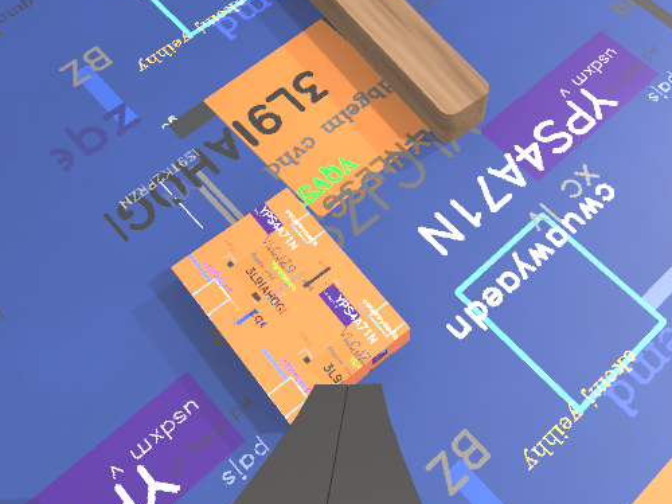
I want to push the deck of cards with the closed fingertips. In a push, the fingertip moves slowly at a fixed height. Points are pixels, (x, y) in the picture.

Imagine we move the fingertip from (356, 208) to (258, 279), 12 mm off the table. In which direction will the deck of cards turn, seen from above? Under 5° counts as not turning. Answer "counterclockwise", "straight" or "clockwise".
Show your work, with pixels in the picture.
In the picture, it goes mostly left.
The center of mass is at (291, 304).
The push's line passes above the center of mass.
Pushing left, above the center of mass, turns it counterclockwise.
Answer: counterclockwise
